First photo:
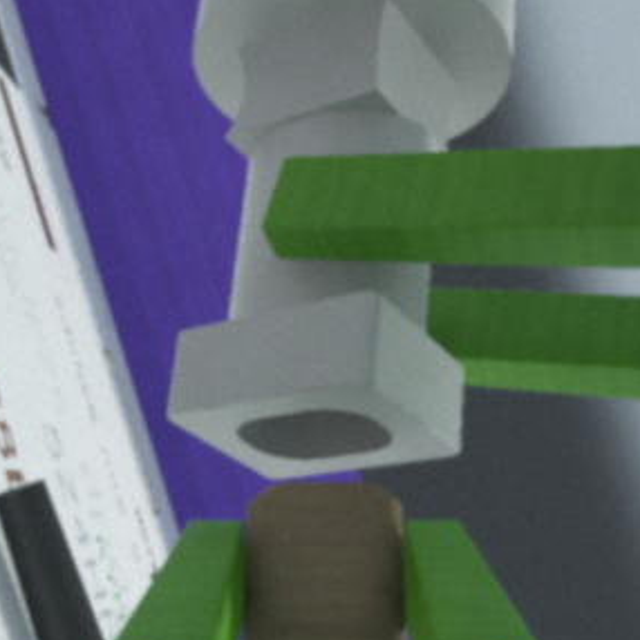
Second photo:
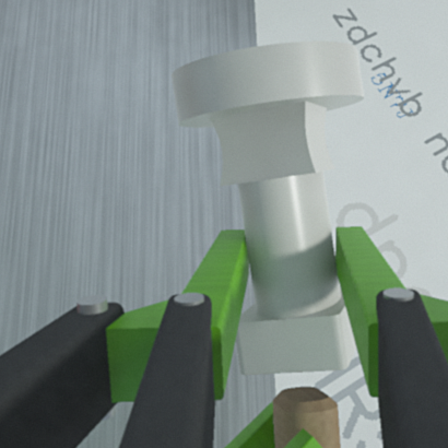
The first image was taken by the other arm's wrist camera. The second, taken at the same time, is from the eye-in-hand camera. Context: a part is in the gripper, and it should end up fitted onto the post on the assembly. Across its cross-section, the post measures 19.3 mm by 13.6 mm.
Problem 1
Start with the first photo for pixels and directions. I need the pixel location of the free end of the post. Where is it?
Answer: (324, 498)
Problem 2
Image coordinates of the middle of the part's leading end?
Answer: (313, 436)
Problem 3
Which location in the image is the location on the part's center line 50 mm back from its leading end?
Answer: (345, 121)
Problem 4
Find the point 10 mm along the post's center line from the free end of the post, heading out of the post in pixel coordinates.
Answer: (324, 429)
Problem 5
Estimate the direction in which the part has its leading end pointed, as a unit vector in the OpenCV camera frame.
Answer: [-0.09, 0.92, -0.38]
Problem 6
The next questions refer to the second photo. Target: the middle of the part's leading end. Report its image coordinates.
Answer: (306, 350)
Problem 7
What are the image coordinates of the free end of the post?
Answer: (304, 393)
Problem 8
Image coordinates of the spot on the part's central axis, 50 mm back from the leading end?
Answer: (277, 151)
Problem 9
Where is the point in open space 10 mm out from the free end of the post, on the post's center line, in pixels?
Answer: (301, 351)
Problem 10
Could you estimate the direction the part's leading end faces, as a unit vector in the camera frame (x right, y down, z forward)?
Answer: [0.14, 0.99, 0.03]
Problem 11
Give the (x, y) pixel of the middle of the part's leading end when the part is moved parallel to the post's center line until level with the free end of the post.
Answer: (308, 391)
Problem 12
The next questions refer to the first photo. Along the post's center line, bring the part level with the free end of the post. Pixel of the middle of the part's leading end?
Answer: (313, 504)
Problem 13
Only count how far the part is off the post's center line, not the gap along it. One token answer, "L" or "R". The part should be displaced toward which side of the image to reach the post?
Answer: R
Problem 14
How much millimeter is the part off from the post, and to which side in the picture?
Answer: 1 mm to the left
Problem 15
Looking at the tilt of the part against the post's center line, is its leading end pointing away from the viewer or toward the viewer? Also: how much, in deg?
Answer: away, 7 degrees
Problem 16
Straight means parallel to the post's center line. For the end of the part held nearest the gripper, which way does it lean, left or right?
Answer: right
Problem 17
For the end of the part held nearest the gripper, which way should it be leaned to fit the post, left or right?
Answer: left
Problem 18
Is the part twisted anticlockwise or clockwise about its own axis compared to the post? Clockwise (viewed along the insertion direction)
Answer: clockwise
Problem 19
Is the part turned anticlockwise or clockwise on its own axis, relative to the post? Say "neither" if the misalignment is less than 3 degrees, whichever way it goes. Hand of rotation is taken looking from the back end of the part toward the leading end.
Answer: clockwise
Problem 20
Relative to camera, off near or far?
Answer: Far
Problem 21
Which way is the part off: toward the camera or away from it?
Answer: Away from the camera, 2 mm.
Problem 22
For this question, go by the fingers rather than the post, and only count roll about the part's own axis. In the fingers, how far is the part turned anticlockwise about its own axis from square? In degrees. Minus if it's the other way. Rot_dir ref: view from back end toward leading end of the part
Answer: -14
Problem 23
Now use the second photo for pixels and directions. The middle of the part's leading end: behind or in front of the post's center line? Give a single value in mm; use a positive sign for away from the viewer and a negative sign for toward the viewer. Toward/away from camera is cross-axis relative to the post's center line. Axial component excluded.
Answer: 2
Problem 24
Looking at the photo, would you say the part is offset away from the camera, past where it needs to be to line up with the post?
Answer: Yes
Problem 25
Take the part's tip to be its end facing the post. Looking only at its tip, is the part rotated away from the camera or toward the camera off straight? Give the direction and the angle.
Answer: Away from the camera, 7°
